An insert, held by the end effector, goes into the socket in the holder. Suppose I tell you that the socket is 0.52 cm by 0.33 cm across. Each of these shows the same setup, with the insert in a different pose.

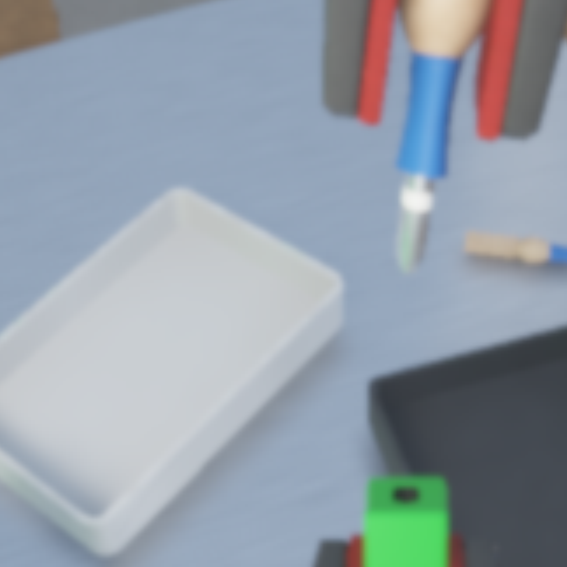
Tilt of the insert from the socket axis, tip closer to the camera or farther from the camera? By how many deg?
1° farther
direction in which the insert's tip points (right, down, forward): [-0.13, 0.92, 0.38]

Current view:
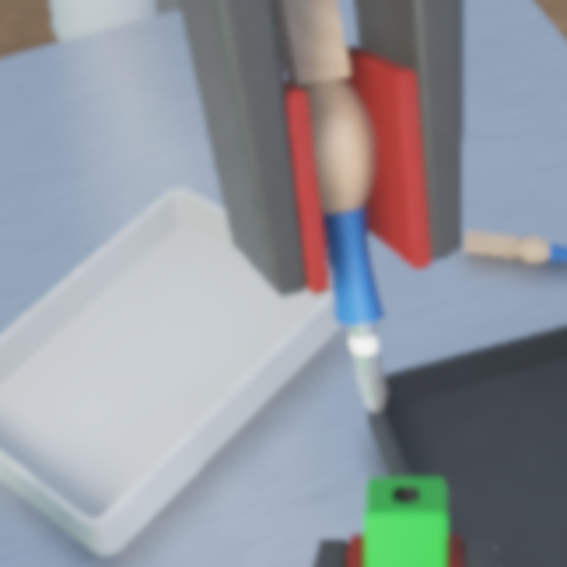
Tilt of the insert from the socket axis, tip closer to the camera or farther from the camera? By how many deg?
3° closer
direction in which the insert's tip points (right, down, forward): [0.16, 0.93, 0.32]

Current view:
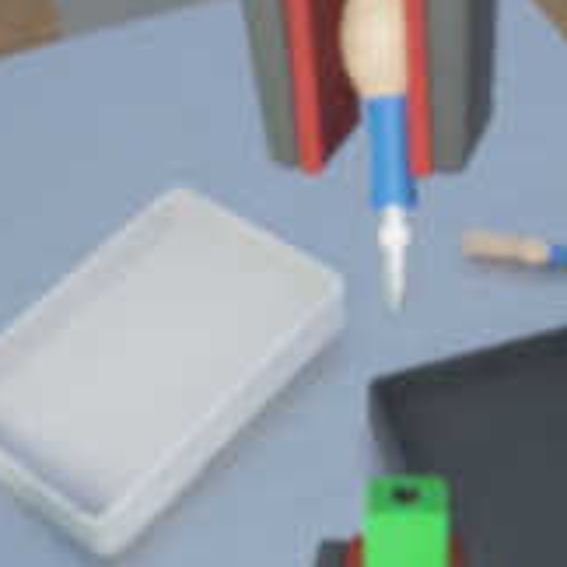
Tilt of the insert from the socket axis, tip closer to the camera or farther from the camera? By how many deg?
11° closer
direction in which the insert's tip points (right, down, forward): [0.04, 0.98, 0.17]

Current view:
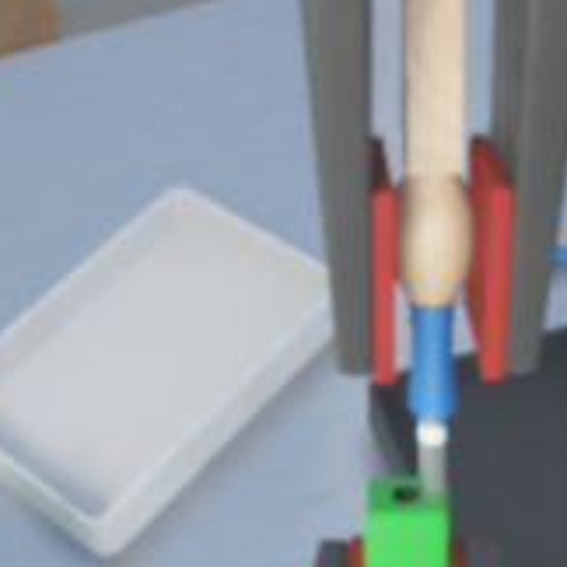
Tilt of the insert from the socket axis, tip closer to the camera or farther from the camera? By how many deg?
1° farther
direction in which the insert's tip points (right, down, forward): [0.01, 0.93, 0.37]
